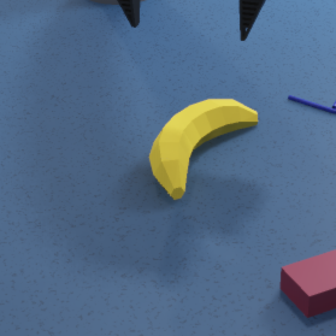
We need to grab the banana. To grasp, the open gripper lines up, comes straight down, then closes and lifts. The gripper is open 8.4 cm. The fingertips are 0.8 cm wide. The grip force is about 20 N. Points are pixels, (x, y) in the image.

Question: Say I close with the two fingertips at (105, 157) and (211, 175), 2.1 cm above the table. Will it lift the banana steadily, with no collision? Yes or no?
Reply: No
